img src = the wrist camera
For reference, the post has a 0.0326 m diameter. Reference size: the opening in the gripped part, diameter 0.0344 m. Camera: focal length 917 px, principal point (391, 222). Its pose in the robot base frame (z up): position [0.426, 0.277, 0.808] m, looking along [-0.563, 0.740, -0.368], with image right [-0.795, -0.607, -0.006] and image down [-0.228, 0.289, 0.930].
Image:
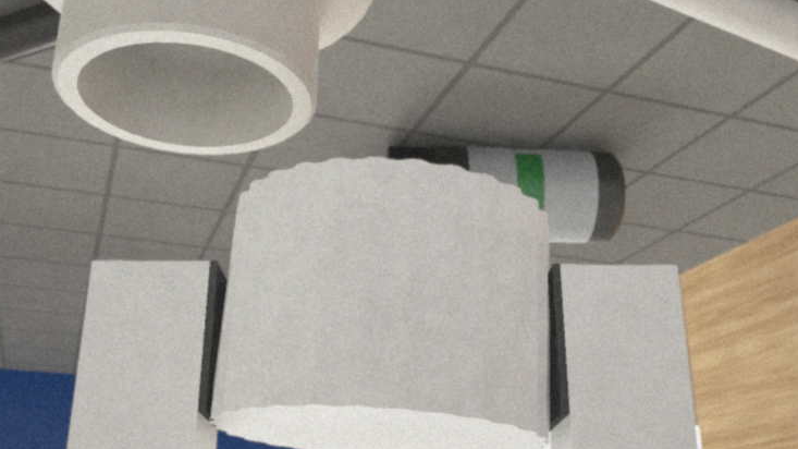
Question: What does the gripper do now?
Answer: Swing the gripped part's back end 3° right, pivoting on its leading end. Move the gripped part 27 mm left and 3 mm towards the camera. Then slide it straight on.
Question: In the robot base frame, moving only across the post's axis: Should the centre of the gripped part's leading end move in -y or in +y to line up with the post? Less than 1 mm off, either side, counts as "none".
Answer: +y
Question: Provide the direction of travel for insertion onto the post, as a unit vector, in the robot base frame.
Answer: [0.00, 0.00, -1.00]
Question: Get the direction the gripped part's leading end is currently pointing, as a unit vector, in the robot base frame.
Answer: [-0.04, -0.04, -1.00]
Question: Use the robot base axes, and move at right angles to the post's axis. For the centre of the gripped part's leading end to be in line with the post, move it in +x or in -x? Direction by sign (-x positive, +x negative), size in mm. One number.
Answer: -24
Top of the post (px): (187, 100)
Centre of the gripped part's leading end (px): (392, 223)
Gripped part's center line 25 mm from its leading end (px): (379, 422)
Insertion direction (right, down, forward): [0.01, -0.93, 0.37]
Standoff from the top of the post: 14 mm
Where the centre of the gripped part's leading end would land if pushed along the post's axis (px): (393, 123)
